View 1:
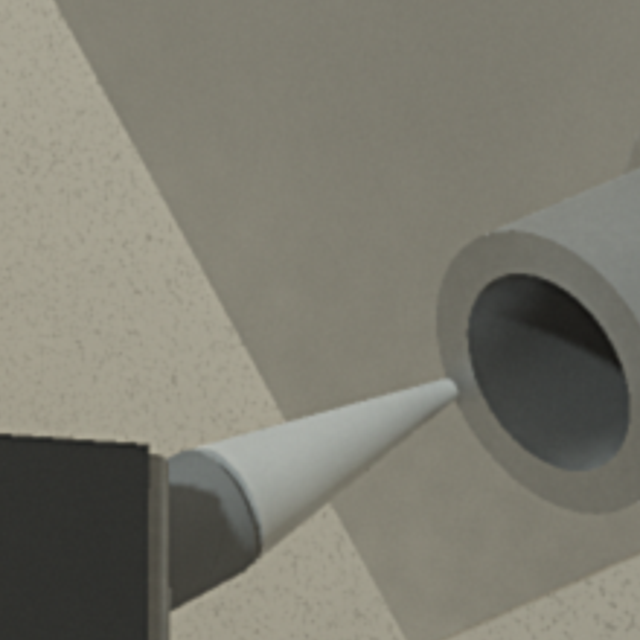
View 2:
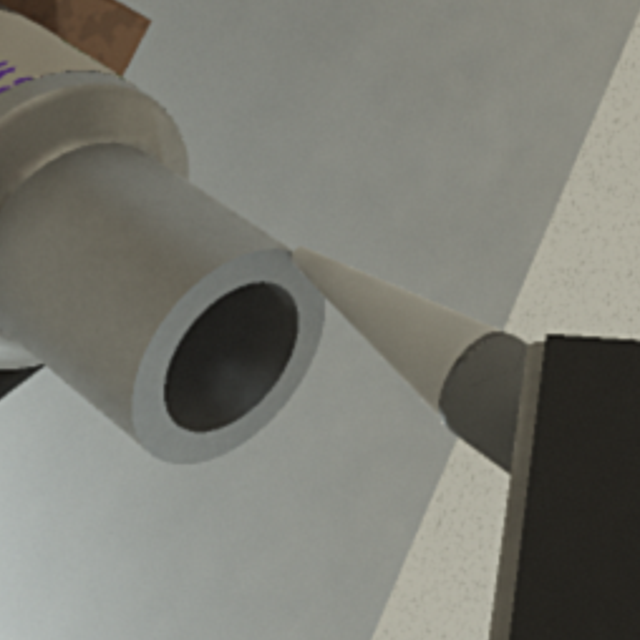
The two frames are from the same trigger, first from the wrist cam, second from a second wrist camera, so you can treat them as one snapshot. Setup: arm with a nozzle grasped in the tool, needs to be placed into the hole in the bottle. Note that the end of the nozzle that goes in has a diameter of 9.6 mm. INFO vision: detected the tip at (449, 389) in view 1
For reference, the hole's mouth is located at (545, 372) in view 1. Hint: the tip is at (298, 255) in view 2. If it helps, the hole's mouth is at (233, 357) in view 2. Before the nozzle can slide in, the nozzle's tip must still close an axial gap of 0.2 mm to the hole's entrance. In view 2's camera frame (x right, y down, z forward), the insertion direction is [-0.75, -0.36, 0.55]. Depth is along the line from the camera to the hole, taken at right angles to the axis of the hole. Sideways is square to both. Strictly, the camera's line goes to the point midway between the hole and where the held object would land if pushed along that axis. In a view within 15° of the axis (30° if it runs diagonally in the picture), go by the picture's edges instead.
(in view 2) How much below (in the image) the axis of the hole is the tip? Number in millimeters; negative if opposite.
-11.3
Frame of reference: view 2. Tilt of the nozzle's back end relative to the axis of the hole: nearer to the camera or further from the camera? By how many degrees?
1° nearer
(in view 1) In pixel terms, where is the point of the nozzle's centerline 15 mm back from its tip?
(316, 457)
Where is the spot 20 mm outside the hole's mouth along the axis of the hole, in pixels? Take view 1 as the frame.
(354, 466)
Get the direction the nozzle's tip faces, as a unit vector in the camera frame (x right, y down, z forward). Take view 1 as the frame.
[0.82, -0.27, 0.51]
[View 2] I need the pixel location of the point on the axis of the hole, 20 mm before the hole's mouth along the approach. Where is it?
(375, 462)
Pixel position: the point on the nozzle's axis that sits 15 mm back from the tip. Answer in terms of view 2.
(402, 327)
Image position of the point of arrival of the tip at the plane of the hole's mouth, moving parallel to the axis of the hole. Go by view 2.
(297, 254)
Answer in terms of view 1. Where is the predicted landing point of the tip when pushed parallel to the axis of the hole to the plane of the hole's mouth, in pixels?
(450, 389)
